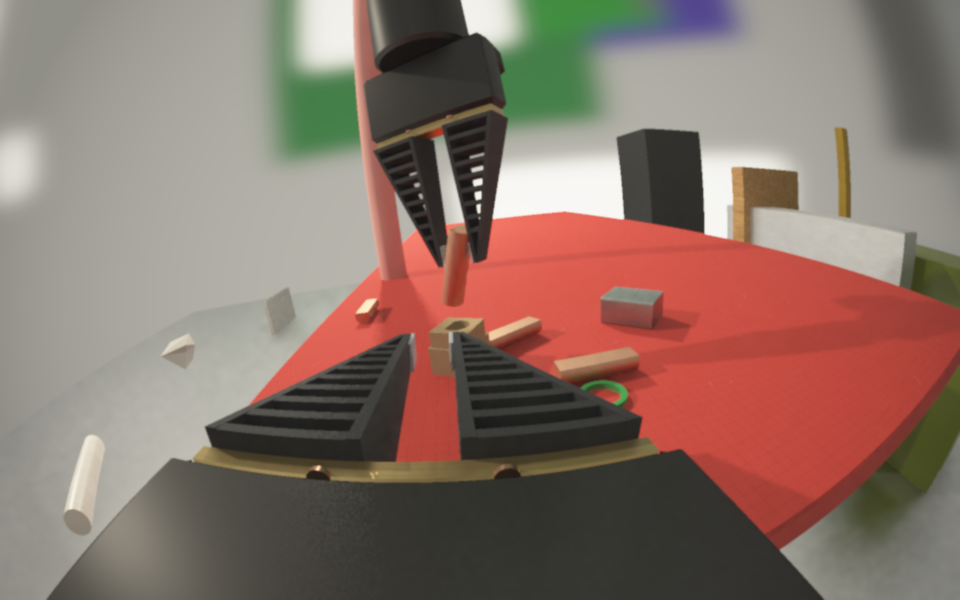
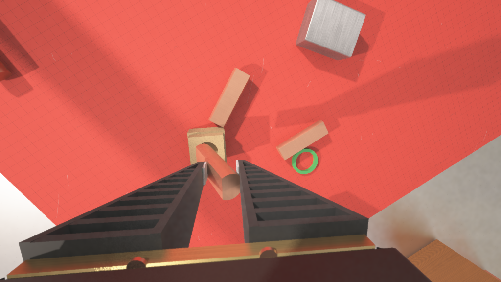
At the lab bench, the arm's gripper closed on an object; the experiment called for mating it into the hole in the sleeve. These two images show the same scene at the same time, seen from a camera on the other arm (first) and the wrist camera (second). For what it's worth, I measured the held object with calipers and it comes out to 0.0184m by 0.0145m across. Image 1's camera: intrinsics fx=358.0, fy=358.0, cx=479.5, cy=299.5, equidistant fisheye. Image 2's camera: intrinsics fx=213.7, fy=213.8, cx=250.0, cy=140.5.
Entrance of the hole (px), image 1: (456, 325)
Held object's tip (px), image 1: (452, 300)
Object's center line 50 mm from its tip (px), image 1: (459, 239)
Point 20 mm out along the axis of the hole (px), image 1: (453, 300)
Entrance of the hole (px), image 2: (207, 152)
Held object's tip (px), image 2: (202, 153)
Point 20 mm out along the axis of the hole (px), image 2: (206, 159)
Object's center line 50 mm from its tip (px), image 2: (225, 181)
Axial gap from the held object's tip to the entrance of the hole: 18.6 mm
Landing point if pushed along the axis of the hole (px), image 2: (203, 148)
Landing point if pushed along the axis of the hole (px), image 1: (455, 323)
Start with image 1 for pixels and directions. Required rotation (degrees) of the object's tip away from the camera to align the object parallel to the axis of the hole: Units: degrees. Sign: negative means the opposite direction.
-16
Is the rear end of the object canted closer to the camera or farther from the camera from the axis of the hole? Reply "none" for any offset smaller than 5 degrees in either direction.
Closer
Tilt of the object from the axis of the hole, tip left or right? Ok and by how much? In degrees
Left, 13 degrees
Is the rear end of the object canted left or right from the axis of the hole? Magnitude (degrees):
Right, 13 degrees
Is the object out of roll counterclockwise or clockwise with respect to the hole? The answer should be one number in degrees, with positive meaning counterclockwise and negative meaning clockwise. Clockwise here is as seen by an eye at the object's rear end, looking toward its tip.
-2
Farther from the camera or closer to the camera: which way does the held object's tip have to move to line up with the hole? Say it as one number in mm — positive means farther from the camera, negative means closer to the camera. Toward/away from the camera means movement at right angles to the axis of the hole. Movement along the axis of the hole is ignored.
-5.7
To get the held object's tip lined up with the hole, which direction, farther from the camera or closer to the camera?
Closer
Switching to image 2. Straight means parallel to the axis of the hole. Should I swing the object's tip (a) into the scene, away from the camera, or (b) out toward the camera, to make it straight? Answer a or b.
a
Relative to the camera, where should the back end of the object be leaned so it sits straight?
Toward the camera
